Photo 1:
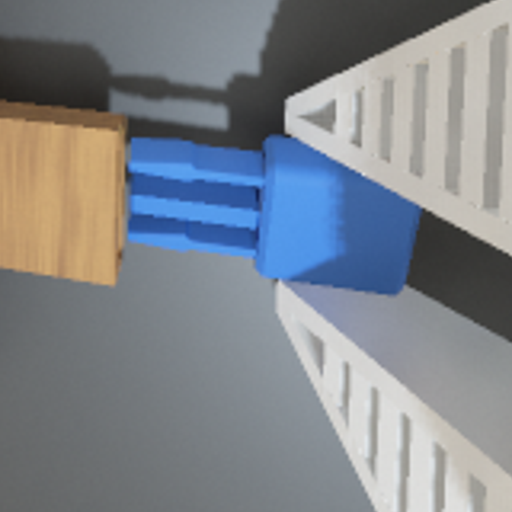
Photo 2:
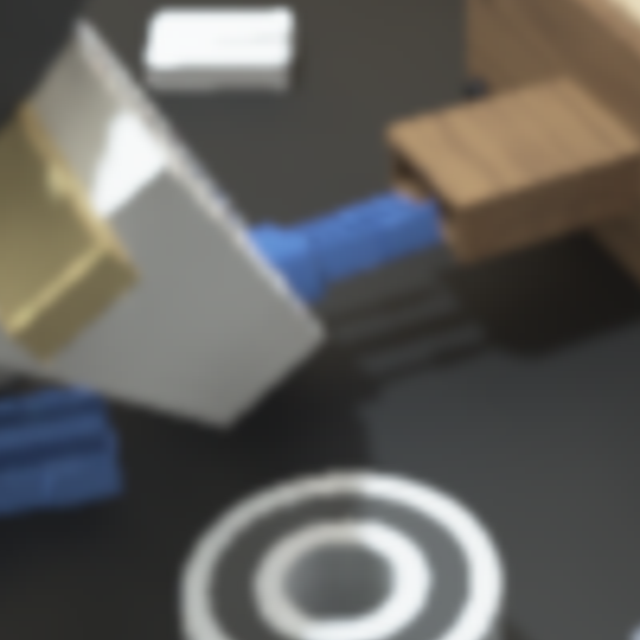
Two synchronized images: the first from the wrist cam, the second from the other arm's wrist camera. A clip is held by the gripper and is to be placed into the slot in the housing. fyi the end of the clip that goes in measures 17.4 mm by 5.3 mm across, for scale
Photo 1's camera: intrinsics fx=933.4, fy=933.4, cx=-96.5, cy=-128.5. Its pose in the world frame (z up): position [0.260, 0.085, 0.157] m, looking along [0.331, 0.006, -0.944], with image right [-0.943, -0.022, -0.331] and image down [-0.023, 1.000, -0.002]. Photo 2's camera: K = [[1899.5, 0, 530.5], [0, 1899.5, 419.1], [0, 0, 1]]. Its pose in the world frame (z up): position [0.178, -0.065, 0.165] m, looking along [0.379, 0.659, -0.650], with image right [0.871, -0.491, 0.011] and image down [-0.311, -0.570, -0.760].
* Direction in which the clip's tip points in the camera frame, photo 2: [0.88, -0.35, 0.32]
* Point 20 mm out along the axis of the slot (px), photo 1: (269, 217)
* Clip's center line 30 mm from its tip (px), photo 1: (351, 217)
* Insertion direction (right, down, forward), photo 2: [0.87, -0.31, 0.38]
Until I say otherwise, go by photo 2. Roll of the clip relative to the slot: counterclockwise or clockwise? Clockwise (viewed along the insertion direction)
Counterclockwise
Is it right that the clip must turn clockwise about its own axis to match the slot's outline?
Yes
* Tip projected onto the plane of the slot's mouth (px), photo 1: (123, 188)
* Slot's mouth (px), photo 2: (422, 195)
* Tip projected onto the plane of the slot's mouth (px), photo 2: (424, 215)
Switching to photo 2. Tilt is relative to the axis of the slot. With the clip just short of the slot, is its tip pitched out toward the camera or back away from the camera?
Out toward the camera
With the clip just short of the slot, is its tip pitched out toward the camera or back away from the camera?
Out toward the camera
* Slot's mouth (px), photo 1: (121, 197)
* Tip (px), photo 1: (129, 189)
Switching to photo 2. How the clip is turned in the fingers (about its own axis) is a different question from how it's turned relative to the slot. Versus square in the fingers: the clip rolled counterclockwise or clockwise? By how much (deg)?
Counterclockwise, 27°
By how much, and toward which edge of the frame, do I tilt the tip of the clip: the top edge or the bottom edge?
3° toward the bottom edge
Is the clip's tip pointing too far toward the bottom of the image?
No
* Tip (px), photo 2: (418, 217)
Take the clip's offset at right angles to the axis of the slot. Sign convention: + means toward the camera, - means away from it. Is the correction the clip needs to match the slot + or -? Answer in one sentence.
The correction is +.
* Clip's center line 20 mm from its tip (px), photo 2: (285, 264)
